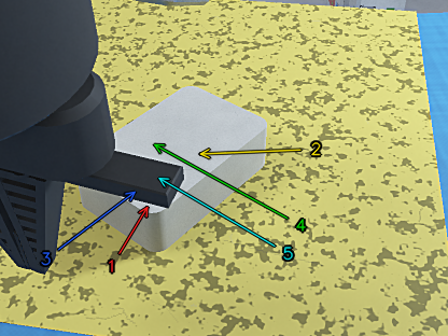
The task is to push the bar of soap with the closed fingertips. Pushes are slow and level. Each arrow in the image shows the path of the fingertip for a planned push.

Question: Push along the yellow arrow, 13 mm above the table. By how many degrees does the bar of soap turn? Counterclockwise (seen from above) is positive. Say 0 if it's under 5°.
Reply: 21
